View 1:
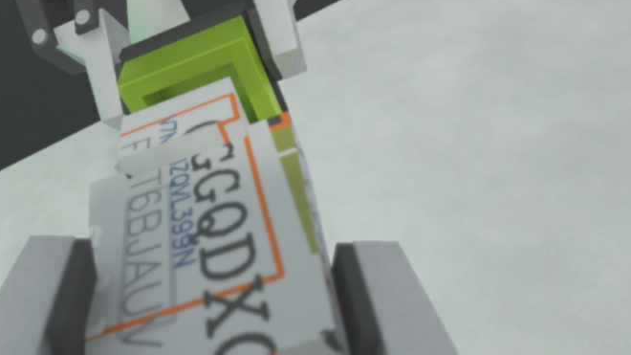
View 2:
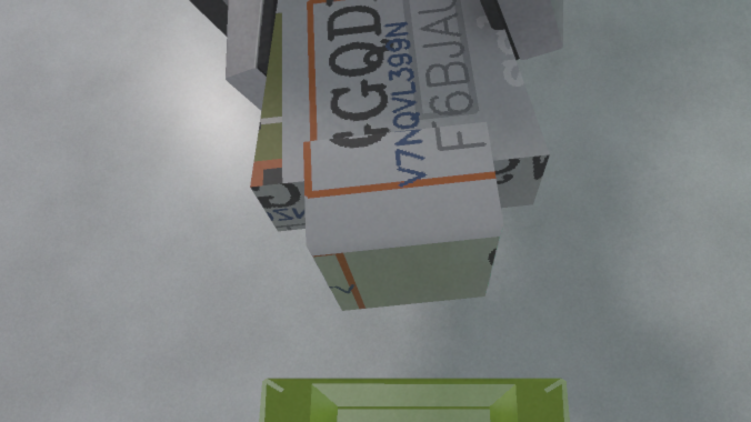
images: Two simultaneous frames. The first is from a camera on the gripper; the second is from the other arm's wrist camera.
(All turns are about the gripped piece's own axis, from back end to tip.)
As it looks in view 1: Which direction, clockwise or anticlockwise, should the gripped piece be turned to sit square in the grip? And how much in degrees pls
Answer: Clockwise, 22 deg
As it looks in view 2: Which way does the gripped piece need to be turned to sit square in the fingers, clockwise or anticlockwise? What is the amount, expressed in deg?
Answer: Anticlockwise, 22 deg
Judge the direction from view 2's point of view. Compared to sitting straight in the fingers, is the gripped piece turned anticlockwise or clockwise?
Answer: Clockwise
